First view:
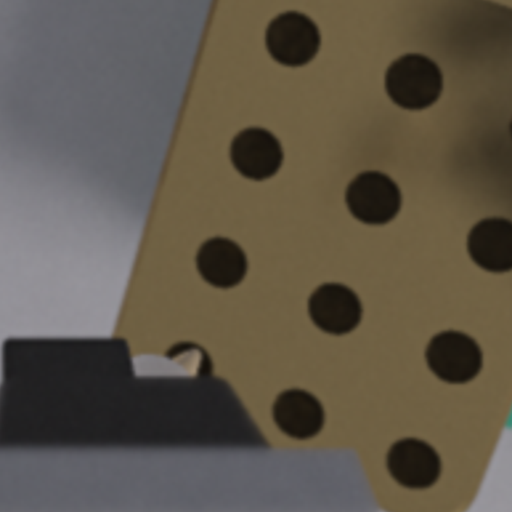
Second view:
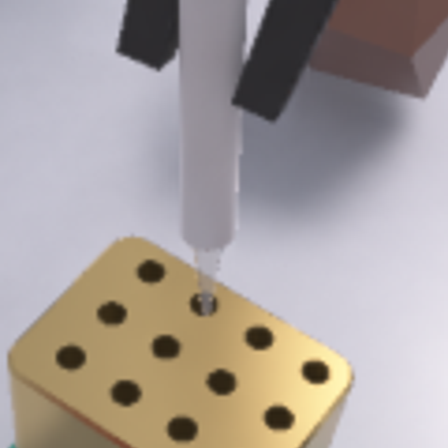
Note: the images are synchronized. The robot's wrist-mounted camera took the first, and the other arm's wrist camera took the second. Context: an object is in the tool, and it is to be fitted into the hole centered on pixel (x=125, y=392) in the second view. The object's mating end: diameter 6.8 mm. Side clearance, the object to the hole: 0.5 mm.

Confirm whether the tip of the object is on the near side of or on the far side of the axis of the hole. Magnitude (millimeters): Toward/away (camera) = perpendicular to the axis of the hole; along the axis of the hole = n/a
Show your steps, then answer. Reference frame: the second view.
The second view: tip at x=205, y=314, hole at x=125, y=392
The first view: tip at x=195, y=354, hole at x=256, y=153
Let g be the gap along the axis, d the offset away from the second view's camera, and s the offset to the right in the second view
s ≈ 16.5 mm
In the second view it looks 17.9 mm out along the axis: 0.55 g + 0.84 d - 0.04 s = 17.9
In the first view it looks 21.4 mm out along the axis: 0.36 g - 0.82 d + 0.45 s = 21.4
Solving: g = 35.8 mm, d = -1.3 mm
Answer: near side, 1.3 mm

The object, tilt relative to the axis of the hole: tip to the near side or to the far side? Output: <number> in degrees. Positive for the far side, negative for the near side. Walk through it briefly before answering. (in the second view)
If it were straight, the object would be seen about 37° from end-on
It's seen about 45° from end-on
Its tail end leans 45 - 37 = 8° to the far side, so its tip points to the near side
Answer: -8

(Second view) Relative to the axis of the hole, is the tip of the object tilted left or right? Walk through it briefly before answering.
Tip at x=205, y=314
50 mm back along its center line: x=210, y=117
If it were straight, that would be at x=231, y=143
The difference has a component of 23.2 px left
At about 5.51 px/mm, that's 23.2 / 5.51 = 4.2 mm
Its tail end leans asin(4.2 / 50) = 5° that way, so its tip points right
Answer: right
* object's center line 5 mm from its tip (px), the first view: x=186, y=364
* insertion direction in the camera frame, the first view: [0.43, -0.22, 0.88]
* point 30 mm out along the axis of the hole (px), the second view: x=130, y=318
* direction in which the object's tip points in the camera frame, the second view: [0.04, 0.59, 0.81]
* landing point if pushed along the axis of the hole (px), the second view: x=192, y=404
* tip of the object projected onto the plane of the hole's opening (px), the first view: x=273, y=268
